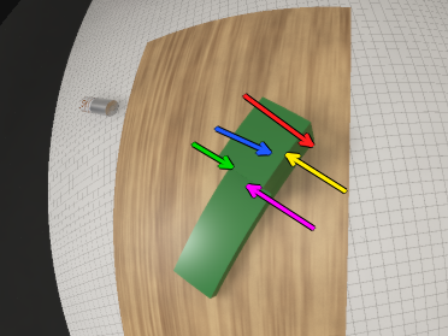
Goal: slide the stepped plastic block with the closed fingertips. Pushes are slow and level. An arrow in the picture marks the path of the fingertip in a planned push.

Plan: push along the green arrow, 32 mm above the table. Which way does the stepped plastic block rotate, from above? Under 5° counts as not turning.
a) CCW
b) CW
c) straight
c
